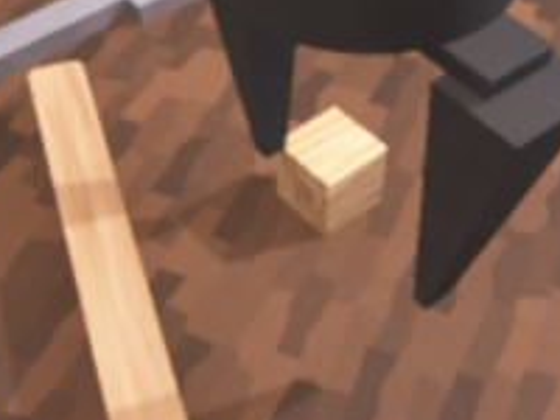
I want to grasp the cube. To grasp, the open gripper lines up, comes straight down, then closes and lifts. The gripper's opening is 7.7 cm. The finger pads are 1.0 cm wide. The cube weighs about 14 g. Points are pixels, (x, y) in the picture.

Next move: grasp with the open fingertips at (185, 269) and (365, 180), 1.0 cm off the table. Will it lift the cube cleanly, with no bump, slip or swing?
No
